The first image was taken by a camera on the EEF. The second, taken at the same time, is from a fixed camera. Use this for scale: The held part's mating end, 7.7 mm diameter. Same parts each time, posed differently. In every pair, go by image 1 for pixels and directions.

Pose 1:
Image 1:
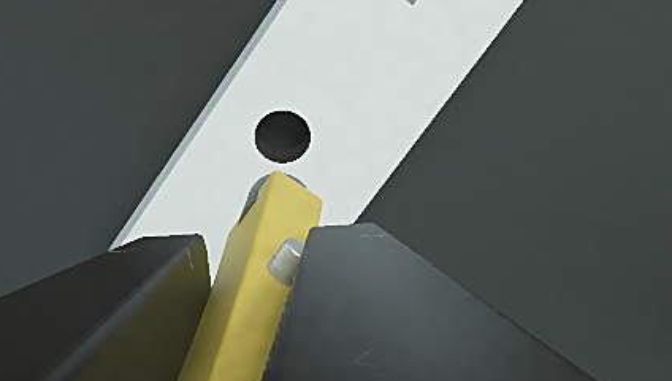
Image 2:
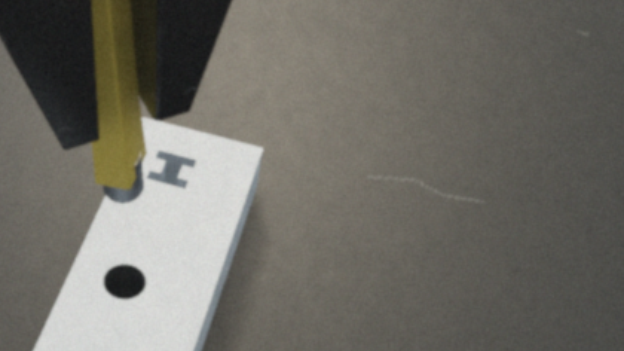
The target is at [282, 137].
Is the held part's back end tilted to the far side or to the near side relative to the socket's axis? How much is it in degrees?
near side, 4°
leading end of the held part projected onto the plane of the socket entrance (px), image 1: [281, 126]
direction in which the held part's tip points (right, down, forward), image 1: [0.04, -0.23, 0.97]

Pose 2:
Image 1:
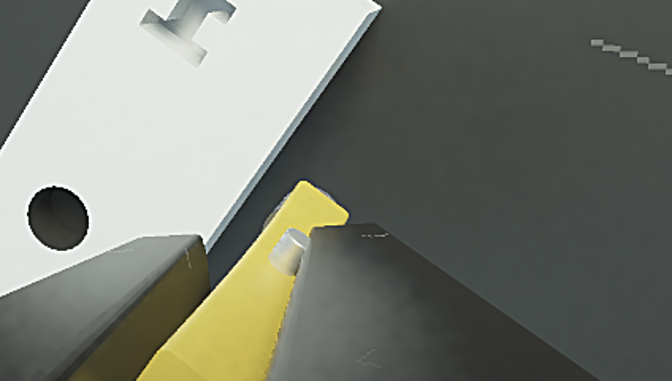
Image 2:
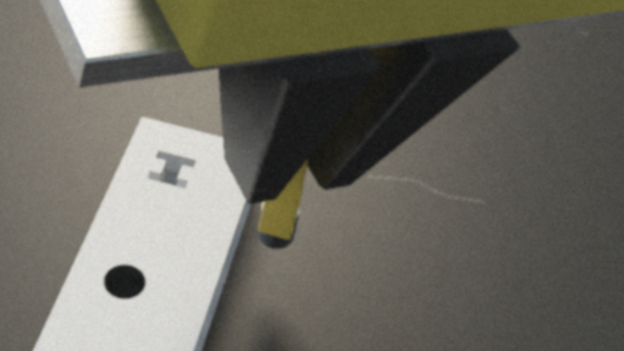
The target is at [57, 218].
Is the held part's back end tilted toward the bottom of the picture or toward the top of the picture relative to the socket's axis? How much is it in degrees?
up, 2°
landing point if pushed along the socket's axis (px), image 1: [310, 215]
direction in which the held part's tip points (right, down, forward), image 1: [0.17, -0.13, 0.98]

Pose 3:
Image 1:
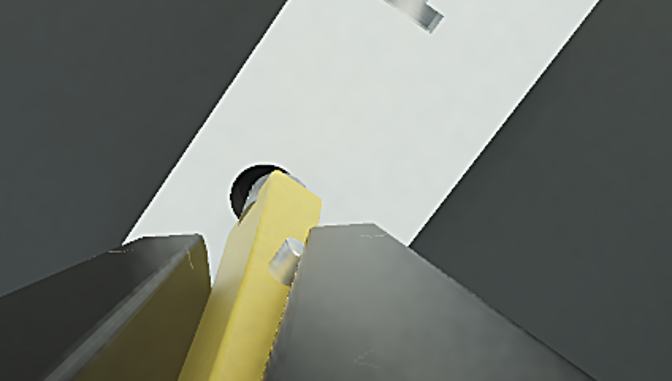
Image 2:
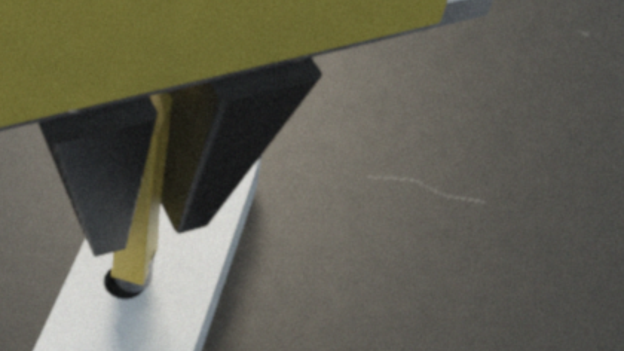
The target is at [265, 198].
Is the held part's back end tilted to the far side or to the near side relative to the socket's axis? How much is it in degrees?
far side, 1°
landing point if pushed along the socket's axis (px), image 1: [280, 199]
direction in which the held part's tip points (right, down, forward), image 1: [0.04, -0.23, 0.97]

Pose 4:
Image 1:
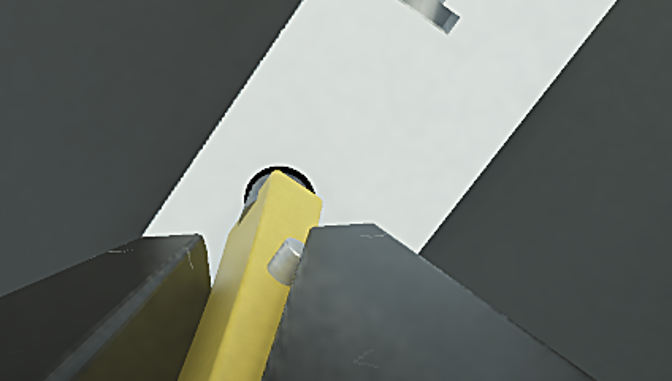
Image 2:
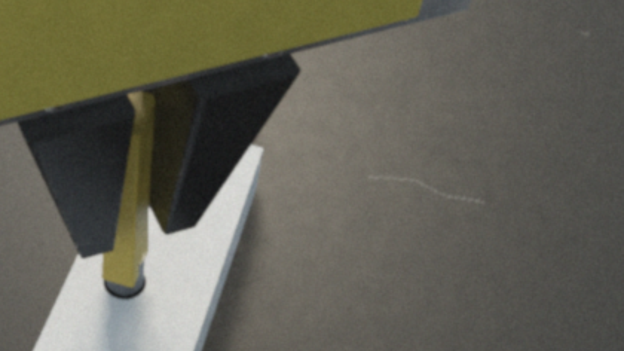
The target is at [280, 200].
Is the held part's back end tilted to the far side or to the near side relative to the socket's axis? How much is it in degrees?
0°
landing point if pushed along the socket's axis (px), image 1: [280, 200]
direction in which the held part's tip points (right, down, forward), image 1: [0.04, -0.23, 0.97]

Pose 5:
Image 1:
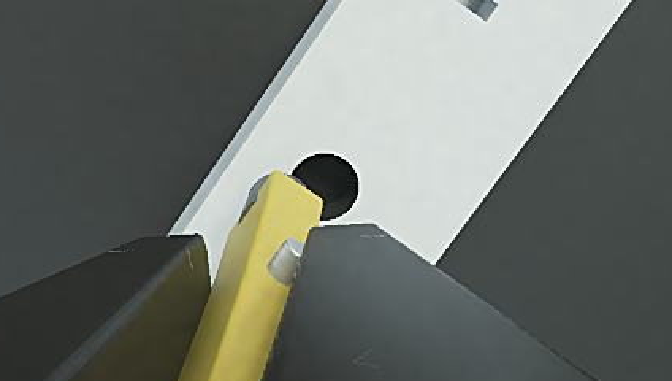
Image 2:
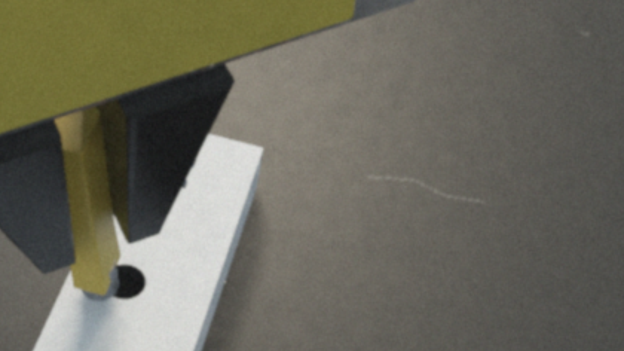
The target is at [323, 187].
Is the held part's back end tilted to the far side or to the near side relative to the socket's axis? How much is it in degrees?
far side, 1°
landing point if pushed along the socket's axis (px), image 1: [279, 196]
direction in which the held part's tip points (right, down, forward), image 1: [0.04, -0.23, 0.97]
